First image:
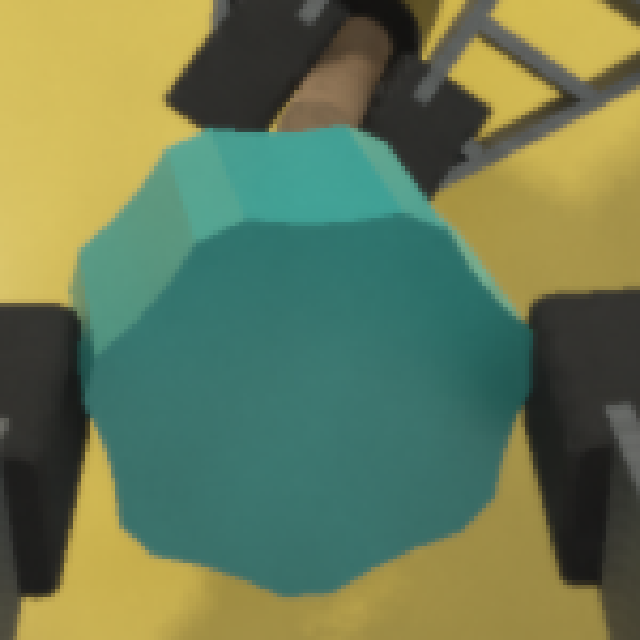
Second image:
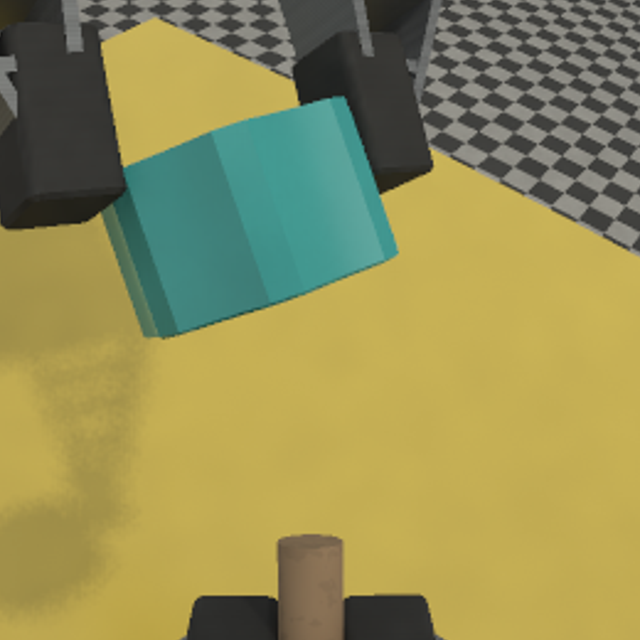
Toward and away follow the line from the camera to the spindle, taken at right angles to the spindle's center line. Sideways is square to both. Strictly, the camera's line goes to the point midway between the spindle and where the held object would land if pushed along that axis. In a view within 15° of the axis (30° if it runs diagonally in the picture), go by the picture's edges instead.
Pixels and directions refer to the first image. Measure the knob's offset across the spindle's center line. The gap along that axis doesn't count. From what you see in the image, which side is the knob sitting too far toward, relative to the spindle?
The right
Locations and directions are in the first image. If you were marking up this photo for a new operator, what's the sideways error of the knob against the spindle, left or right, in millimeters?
Right, 3 mm
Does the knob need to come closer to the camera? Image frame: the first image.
Yes.
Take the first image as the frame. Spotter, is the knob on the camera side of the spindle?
No
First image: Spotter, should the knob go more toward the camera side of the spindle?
Yes
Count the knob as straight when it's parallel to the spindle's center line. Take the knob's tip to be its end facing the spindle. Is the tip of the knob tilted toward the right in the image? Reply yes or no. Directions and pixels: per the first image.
no
